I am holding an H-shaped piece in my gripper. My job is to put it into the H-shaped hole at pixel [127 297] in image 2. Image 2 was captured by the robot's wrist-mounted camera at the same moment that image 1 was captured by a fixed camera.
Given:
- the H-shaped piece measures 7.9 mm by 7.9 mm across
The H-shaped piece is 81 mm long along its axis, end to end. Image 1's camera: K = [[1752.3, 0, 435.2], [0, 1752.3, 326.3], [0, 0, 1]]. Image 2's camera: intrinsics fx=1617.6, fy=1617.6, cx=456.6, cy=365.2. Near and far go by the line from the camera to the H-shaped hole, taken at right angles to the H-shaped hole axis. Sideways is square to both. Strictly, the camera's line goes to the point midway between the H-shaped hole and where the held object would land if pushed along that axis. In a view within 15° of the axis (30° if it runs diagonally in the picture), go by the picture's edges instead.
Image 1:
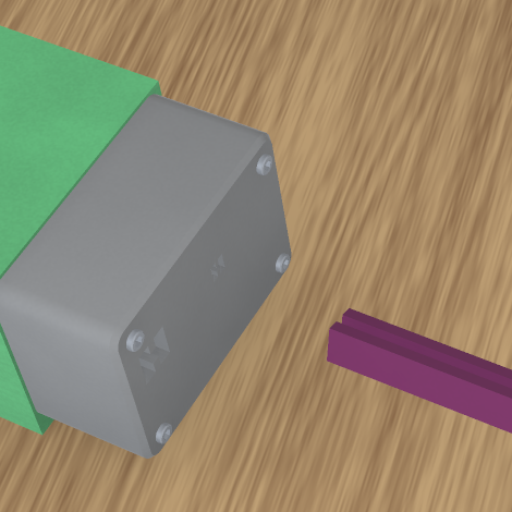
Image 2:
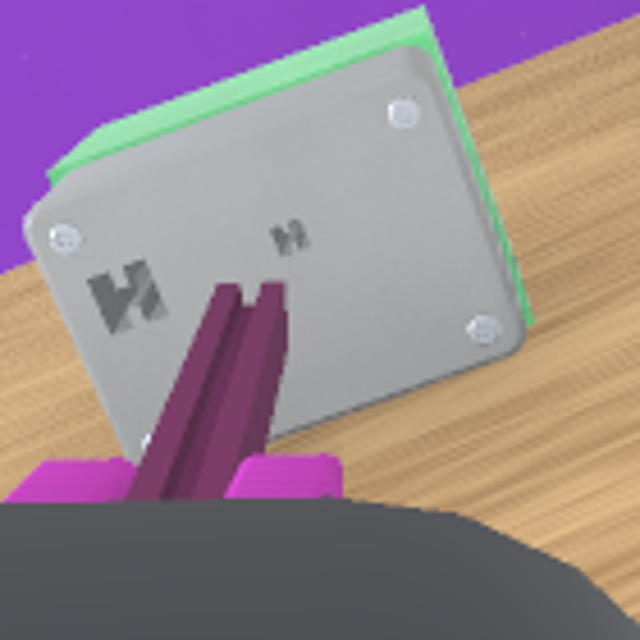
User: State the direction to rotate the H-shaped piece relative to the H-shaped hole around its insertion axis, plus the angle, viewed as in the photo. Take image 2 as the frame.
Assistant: counterclockwise, 19°
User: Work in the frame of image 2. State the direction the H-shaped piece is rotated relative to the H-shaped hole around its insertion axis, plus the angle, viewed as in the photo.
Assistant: clockwise, 19°
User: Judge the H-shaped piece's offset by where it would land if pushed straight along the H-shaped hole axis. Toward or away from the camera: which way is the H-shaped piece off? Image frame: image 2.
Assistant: Toward the camera
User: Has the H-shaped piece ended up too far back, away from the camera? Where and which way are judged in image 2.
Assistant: No
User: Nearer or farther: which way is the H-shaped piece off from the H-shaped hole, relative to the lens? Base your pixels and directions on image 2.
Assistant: Nearer
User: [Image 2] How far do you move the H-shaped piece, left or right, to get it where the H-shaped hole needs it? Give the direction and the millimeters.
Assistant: 14.9 mm left
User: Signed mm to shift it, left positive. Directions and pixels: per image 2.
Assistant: 14.9 mm
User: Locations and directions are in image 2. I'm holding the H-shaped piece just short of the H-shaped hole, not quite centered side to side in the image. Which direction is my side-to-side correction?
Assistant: Leftward.
